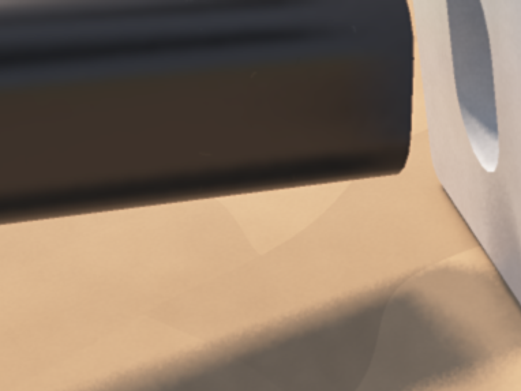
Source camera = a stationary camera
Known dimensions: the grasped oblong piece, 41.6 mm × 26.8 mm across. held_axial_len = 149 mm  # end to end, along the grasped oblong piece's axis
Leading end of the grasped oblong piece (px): (385, 69)
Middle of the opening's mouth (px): (471, 66)
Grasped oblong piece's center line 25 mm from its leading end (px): (259, 81)
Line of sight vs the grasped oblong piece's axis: 69.1 degrees
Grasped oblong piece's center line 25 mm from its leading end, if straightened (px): (257, 95)
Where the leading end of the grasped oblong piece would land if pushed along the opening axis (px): (461, 54)

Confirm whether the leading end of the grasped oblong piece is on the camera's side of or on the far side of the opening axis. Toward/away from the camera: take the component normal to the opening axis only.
Far side

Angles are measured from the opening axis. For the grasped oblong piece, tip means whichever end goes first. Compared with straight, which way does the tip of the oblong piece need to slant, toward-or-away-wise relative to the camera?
Toward the camera
